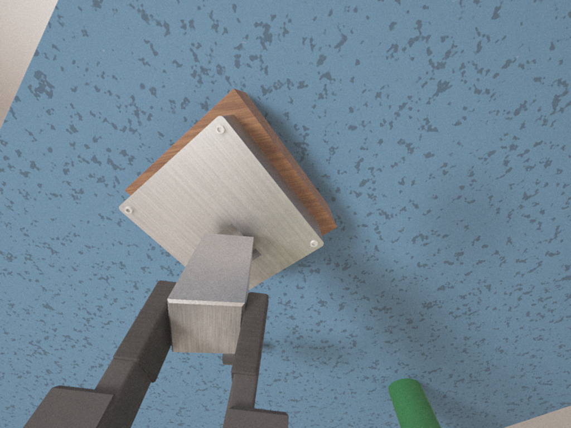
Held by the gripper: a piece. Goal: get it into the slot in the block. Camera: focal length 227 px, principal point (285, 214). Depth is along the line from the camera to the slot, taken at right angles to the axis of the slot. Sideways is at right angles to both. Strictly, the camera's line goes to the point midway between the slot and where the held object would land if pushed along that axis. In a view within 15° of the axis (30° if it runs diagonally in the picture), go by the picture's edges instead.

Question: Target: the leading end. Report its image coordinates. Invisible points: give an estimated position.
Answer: (228, 254)

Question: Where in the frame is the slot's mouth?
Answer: (230, 250)

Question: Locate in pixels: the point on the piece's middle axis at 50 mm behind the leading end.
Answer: (210, 316)

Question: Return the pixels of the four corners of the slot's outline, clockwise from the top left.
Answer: (198, 247), (231, 223), (261, 254), (229, 275)

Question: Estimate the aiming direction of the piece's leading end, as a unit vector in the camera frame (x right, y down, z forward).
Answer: [-0.06, -0.39, 0.92]

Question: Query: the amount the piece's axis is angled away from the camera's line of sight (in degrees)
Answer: 34°

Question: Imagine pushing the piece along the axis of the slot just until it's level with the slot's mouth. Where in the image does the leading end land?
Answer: (231, 247)

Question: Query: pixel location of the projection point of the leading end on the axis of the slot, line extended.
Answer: (227, 258)

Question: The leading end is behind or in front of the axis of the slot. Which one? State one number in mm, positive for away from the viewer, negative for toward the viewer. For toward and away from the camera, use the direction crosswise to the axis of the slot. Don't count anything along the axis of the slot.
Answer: -3.6

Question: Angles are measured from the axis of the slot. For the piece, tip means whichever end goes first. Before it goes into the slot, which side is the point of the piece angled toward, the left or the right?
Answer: It's angled toward the left.

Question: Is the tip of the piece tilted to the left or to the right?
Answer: The tip is tilted to the left.

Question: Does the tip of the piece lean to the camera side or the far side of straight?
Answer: It leans to the far side, by 4°.

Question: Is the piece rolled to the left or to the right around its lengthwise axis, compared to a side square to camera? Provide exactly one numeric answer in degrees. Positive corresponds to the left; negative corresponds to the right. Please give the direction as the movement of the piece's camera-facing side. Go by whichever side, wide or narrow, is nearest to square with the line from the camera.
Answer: 12

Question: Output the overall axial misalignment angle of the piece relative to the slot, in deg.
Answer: 5°

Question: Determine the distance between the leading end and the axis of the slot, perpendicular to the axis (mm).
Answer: 3.6 mm
